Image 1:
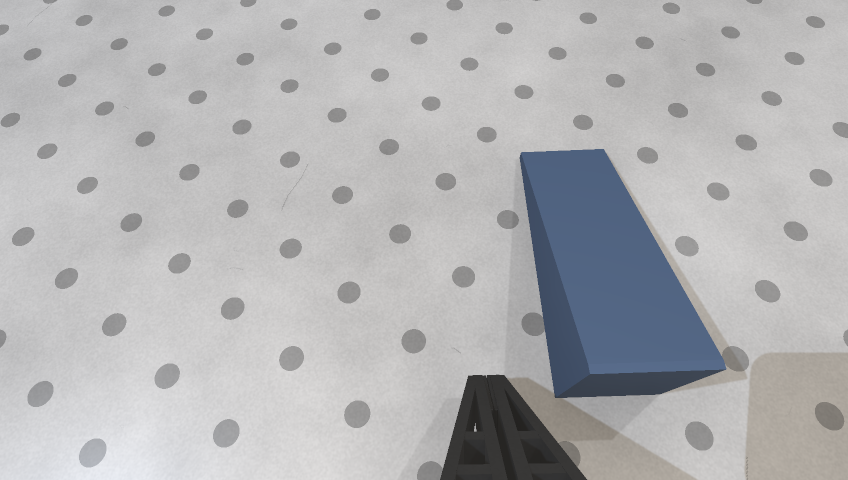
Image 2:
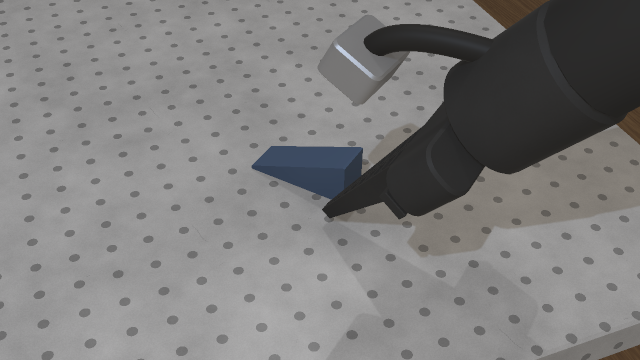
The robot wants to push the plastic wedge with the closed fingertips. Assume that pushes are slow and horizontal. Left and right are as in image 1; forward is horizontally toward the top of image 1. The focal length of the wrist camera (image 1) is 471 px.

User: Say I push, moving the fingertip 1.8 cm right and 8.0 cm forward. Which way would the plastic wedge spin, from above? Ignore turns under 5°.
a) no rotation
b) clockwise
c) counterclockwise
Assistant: a
